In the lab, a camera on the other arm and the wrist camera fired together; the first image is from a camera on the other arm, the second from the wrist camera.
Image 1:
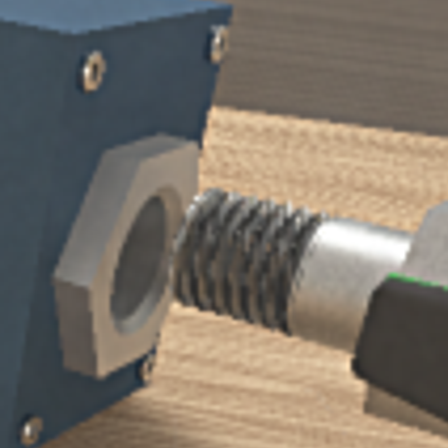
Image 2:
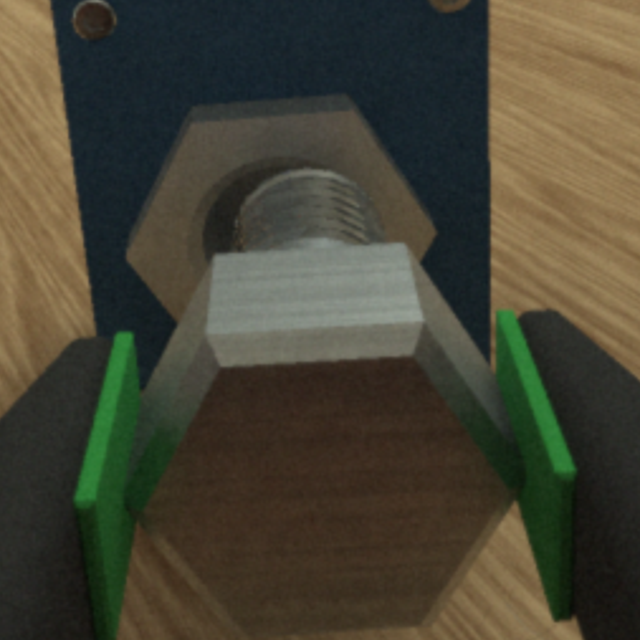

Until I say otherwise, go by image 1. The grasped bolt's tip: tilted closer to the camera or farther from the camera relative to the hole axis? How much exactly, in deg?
3° farther

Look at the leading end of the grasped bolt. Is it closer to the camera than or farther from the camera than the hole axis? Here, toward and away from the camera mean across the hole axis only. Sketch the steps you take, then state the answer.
Image 1: tip at [196, 246], hole at [147, 262]
Image 2: tip at [308, 237], hole at [281, 245]
Let g be the gap along the axis, d the offset away from image 1's camera, and s the offset downward in image 1
s ≈ -4.6 mm
In image 1 it looks 7.1 mm out along the axis: 0.92 g + 0.39 d = 7.1
In image 2 it looks 3.6 mm across the axis (right is positive): 0.95 d - 0.32 s = 3.6
Solving: g = 6.8 mm, d = 2.2 mm
Answer: farther

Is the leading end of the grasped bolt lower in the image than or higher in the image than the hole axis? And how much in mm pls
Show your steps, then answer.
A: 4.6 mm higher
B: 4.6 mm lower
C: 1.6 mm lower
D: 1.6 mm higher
Tip at [196, 246], hole at [147, 262]
Gap along the axis ≈ 6.8 mm
Pushed straight in, it lands at [160, 236]
Its miss has a component of 28.6 px up in the image
Scale that way ≈ 6.27 px/mm
Offset = 28.6 / 6.27 = 4.6 mm
Answer: A

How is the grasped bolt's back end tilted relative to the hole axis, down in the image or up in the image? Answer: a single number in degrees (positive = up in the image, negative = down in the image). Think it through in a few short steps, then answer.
Tip at [196, 246]
30 mm back along its center line: [359, 289]
If it were straight, that would be at [362, 289]
The difference has a component of 0.2 px up in the image
At about 6.83 px/mm, that's 0.2 / 6.83 = 0.0 mm
Its back end leans asin(0.0 / 30) = 0° that way
Answer: 0
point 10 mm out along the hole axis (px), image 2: [285, 277]
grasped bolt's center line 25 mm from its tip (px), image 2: [314, 326]
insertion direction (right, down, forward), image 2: [-0.06, -0.38, 0.92]
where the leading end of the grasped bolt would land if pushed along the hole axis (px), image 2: [305, 217]

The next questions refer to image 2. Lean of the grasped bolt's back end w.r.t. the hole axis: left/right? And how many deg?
3° left

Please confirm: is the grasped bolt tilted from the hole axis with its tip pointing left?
no
